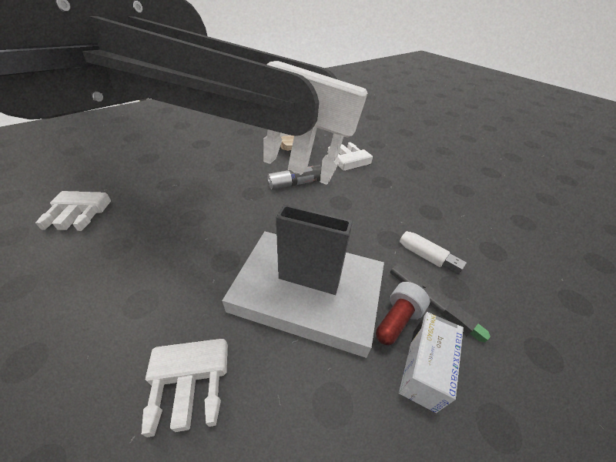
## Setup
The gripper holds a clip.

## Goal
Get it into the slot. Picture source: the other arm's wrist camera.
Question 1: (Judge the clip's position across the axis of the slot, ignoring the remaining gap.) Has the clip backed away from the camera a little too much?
Yes

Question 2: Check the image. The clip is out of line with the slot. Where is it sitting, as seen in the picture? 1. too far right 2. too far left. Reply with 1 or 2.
2

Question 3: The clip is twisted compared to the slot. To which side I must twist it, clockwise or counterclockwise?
Counterclockwise

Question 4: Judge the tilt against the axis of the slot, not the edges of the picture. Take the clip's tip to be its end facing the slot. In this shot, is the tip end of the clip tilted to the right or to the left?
It's tilted to the left.

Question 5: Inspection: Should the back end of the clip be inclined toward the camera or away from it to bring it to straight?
The back end should be inclined 6.3° toward the camera.

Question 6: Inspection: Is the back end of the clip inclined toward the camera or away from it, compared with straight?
The back end is inclined 6.3° away from the camera.

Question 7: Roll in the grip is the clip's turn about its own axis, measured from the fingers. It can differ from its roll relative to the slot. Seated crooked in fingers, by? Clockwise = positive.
-13.0°

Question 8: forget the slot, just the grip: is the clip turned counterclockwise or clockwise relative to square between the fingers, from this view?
counterclockwise

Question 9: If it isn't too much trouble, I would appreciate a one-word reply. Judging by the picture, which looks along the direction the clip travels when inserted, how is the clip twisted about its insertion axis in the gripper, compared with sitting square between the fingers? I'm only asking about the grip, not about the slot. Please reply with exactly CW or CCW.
CCW
